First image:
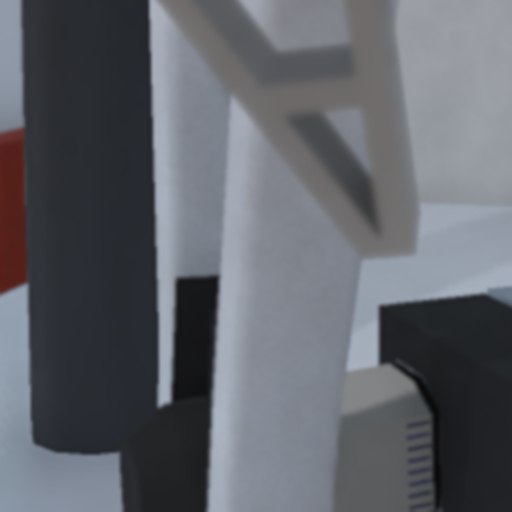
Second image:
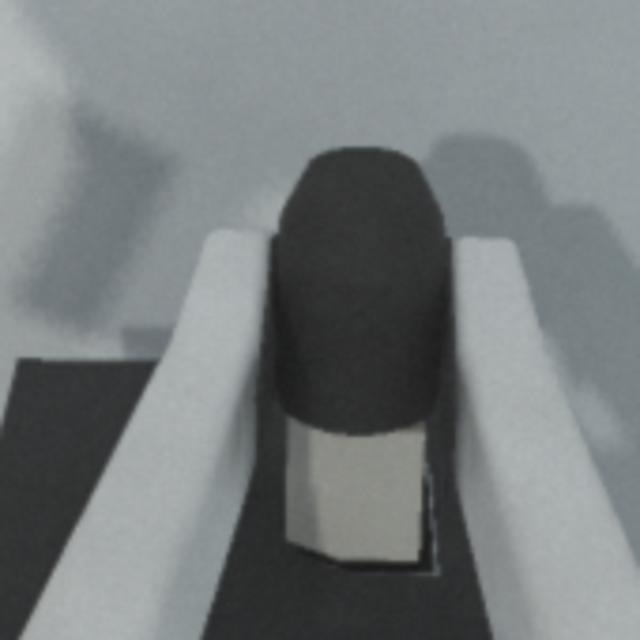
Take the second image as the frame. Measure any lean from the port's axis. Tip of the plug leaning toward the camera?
Yes
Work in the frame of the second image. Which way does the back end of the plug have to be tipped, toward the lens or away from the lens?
Toward the lens
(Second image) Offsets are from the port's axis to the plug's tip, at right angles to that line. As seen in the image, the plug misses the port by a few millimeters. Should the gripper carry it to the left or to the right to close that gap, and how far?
To the right, 1.4 mm
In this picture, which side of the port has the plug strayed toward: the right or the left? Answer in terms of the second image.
It has strayed toward the left.
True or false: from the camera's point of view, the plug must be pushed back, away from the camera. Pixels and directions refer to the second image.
True
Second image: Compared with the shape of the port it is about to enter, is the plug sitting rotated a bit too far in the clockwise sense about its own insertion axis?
Yes
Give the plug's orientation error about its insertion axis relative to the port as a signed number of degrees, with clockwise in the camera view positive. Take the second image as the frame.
2°
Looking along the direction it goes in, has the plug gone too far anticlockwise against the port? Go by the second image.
No
